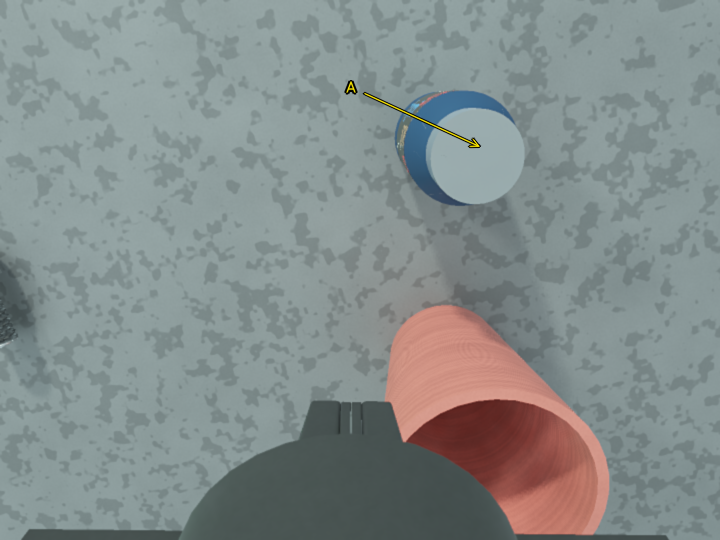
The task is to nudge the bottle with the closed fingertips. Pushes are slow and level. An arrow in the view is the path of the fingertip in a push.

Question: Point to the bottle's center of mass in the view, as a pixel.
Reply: [452, 144]

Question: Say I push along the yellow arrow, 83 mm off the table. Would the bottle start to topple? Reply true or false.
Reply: true
